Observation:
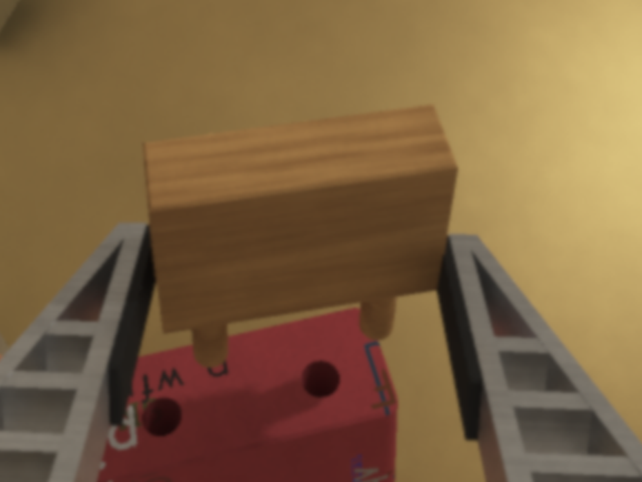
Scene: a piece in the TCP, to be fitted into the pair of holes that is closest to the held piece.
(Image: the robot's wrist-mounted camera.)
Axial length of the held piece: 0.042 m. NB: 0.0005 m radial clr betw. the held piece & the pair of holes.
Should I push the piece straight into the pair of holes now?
No. Swing the piece's rear end 2° left and 3° to the far side, pivoting on its leading end. Turn it 3° counterclockwise, as seen from its rear end. Shift the piece 8.6 mm left and 1.0 mm to the near side. Then push it straight in.
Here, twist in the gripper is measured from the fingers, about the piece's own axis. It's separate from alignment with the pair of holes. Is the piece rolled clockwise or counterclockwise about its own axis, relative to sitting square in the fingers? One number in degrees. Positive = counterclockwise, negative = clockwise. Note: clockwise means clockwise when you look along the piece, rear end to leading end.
12
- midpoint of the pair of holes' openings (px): (242, 397)
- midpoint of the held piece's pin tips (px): (294, 339)
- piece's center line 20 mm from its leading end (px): (296, 260)
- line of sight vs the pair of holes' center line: 30°
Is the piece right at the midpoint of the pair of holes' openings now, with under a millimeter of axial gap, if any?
no
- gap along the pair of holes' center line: 12.0 mm
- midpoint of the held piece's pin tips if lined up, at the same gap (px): (237, 351)
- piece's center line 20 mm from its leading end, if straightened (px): (289, 253)
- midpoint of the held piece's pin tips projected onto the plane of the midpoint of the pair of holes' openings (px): (297, 385)
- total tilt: 4°
